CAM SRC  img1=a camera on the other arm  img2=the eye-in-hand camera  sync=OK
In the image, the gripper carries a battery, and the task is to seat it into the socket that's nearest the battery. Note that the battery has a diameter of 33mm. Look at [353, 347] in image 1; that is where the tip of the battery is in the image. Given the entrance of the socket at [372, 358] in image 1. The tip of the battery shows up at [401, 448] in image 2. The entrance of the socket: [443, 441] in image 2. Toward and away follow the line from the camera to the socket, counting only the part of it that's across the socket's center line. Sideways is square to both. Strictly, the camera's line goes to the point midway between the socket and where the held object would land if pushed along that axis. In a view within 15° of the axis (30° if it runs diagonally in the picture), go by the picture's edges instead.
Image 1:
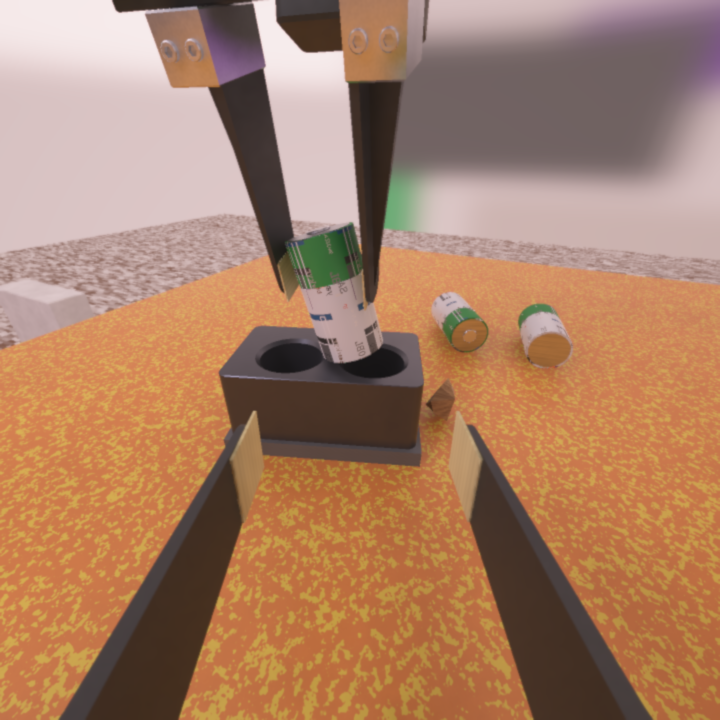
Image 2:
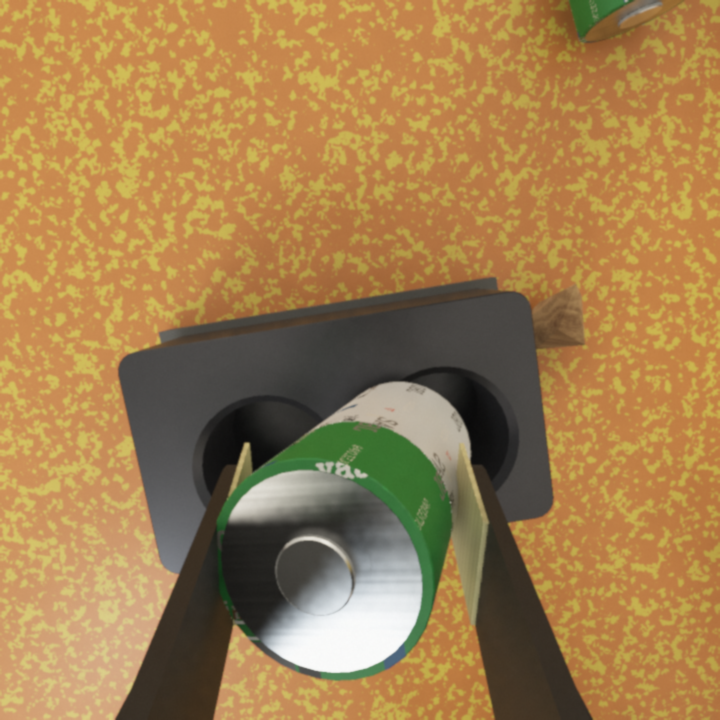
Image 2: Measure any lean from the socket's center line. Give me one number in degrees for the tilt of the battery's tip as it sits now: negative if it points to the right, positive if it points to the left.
-15°

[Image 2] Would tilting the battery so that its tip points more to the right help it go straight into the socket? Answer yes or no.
no

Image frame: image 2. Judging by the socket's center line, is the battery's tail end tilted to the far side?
No

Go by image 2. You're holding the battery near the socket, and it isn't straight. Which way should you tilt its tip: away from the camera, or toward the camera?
toward
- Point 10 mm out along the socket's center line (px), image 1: [373, 342]
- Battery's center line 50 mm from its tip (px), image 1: [325, 255]
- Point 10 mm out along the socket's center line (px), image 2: [450, 453]
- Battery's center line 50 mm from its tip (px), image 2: [340, 538]
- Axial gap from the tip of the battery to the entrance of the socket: 5.3 mm
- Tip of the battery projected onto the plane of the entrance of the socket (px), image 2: [399, 442]
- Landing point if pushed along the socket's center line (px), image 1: [353, 356]
